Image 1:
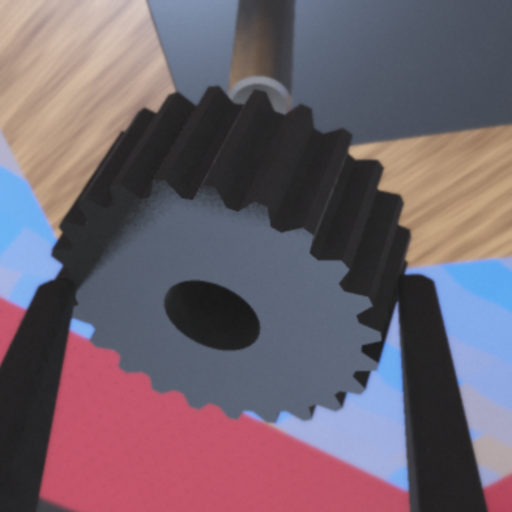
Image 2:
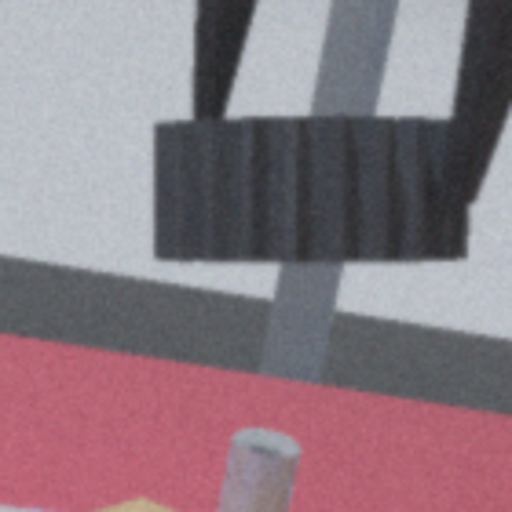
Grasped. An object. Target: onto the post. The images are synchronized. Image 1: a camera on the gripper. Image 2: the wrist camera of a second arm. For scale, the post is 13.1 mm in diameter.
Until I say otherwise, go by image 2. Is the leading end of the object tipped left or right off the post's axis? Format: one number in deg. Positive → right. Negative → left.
11
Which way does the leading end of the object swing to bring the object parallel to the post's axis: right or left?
Left
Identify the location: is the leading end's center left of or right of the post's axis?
Right
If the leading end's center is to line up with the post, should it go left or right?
Left
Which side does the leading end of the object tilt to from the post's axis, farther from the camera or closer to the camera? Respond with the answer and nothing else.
Closer
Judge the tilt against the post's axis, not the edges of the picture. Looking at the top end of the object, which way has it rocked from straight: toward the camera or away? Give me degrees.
Away from the camera, 10°
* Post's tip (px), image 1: (258, 107)
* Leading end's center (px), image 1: (255, 221)
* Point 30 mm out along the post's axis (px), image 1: (251, 207)
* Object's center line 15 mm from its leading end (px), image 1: (228, 281)
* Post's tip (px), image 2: (267, 438)
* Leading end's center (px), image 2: (310, 259)
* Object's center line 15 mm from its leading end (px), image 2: (311, 172)
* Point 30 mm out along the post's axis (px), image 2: (299, 280)
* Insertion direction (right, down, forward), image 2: [-0.17, 0.90, 0.40]
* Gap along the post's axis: 34.2 mm
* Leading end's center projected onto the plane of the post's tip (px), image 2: (274, 440)
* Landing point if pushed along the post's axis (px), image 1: (264, 104)
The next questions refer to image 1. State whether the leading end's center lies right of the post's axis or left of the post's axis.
Right
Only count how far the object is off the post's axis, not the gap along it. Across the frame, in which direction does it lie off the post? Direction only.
right
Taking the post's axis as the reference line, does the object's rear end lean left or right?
Left
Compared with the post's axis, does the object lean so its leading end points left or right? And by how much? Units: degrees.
15 degrees right
